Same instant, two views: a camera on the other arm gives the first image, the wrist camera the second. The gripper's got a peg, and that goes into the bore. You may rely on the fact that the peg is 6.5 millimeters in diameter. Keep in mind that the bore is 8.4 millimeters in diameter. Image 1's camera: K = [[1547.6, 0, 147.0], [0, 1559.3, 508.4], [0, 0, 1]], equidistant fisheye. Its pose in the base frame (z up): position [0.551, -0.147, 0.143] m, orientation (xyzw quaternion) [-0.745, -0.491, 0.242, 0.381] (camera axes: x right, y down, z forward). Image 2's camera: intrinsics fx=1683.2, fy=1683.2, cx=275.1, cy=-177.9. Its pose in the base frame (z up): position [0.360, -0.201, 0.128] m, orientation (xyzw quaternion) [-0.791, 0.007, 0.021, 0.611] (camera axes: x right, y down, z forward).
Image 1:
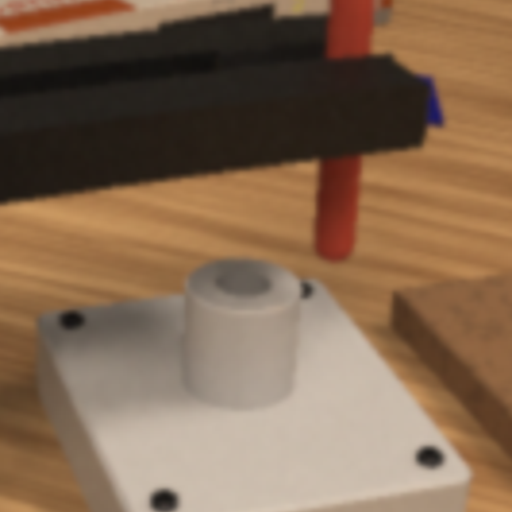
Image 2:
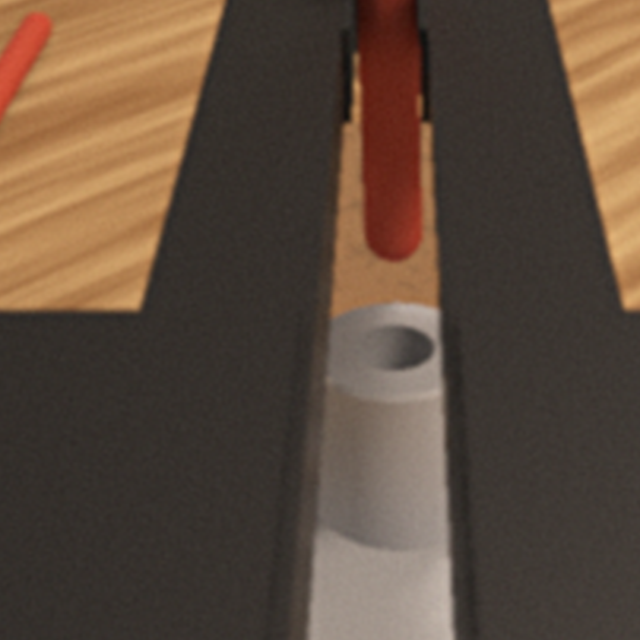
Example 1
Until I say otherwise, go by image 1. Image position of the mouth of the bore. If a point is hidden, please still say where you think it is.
[243, 283]
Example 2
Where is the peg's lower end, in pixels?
[332, 260]
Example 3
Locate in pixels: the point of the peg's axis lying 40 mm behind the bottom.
[351, 13]
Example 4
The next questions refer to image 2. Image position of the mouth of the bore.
[393, 347]
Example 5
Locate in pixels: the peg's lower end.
[394, 258]
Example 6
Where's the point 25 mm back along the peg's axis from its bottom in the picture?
[388, 46]
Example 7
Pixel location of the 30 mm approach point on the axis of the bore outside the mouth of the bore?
[386, 73]
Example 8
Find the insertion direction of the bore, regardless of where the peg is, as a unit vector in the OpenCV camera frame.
[0.04, 0.97, 0.25]
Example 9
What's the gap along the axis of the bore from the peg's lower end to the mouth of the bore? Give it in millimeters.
1.6 mm
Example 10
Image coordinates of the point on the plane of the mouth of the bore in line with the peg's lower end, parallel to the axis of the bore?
[394, 271]
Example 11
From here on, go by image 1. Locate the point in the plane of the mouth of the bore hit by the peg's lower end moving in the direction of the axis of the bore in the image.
[331, 269]
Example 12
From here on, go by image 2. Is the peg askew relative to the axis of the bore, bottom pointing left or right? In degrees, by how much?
0°
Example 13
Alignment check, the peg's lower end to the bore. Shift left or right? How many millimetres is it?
left, 0.3 mm
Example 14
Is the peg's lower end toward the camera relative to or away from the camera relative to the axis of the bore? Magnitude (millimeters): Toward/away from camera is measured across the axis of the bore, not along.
away, 15.0 mm
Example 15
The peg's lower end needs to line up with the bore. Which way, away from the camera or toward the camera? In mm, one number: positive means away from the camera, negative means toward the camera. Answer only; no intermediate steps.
-15.0
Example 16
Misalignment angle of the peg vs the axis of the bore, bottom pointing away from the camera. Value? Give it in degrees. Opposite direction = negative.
0
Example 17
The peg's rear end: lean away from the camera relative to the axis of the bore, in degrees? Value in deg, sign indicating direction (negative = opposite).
0
